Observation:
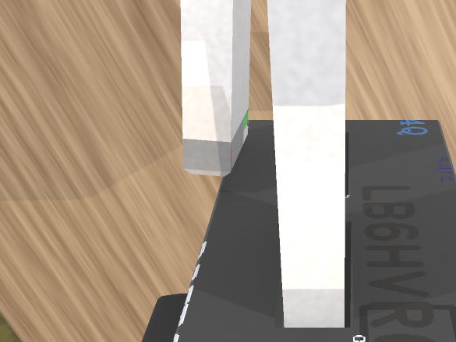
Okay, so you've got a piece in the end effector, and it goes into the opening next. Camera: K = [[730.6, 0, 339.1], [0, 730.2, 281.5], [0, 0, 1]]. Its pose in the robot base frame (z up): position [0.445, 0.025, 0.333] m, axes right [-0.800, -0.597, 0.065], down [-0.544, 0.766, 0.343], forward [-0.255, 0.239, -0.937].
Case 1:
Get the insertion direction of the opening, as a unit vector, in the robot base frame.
[-0.59, 0.77, -0.24]
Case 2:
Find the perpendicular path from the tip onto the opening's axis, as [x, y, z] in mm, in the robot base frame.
[-9.4, -7.5, -0.7]
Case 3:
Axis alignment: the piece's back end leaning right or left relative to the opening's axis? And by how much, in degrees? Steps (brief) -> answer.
Tip at [218, 156]
10 mm back along its center line: [218, 67]
If it were straight, that would be at [209, 70]
The difference has a component of 8.5 px right
At about 9.26 px/mm, that's 8.5 / 9.26 = 0.9 mm
Its back end leans asin(0.9 / 10) = 5° that way, so its tip points left
Answer: Right, 5 degrees
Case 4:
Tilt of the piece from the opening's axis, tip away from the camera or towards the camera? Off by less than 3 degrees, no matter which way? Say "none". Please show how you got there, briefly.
Tip at [218, 156]
10 mm back along its center line: [218, 67]
If it were straight, that would be at [209, 70]
The difference has a component of 3.8 px away from the camera
At about 2.91 px/mm, that's 3.8 / 2.91 = 1.3 mm
Its back end leans asin(1.3 / 10) = 7° that way, so its tip points towards the camera
Answer: Towards
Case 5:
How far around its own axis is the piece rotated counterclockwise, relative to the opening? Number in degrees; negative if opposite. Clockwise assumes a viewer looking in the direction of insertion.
0
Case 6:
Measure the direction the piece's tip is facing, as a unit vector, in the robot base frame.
[-0.54, 0.84, -0.11]
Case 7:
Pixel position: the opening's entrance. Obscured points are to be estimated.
[321, 160]
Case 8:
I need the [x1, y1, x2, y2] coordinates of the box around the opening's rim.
[289, 131, 350, 195]
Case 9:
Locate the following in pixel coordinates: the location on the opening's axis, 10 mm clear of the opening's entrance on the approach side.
[320, 77]
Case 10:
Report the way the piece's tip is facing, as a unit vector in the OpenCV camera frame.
[-0.08, 0.90, 0.44]
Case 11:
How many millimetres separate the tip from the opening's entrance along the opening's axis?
1.3 mm
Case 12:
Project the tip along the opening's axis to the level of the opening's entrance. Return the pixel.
[219, 166]
